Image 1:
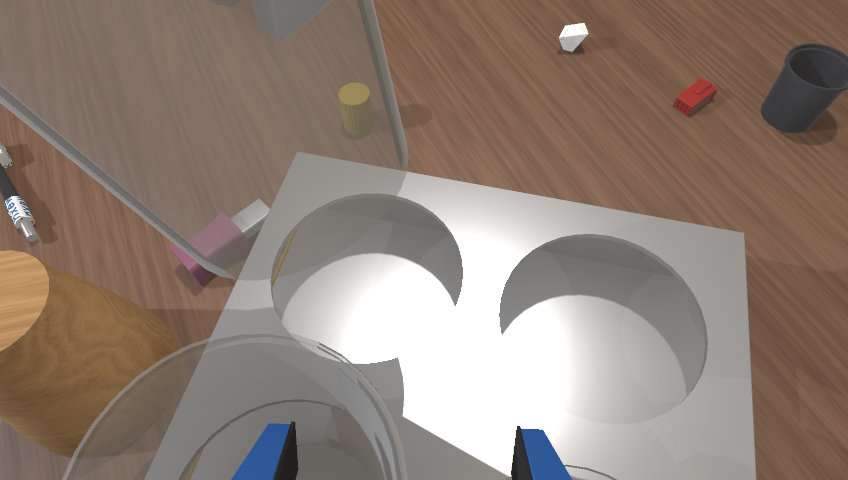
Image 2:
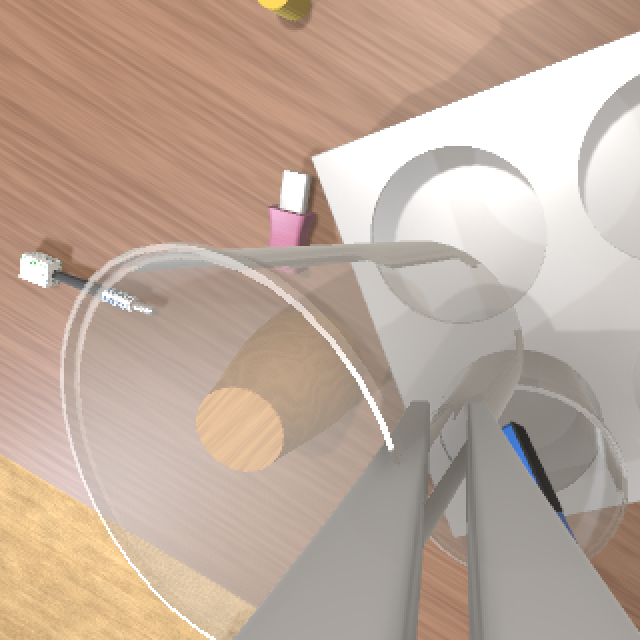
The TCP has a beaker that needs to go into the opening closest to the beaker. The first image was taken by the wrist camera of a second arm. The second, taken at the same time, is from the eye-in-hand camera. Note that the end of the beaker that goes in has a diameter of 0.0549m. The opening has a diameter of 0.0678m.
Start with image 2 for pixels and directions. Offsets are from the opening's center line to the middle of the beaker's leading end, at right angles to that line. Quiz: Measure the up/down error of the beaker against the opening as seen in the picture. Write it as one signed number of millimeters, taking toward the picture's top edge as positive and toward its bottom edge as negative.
-17.9 mm
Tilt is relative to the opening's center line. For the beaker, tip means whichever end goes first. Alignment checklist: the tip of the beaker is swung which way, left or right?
right
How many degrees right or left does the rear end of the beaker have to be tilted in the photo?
17° right.
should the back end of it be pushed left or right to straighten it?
right
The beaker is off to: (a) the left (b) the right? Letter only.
b
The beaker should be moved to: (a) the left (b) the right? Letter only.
a
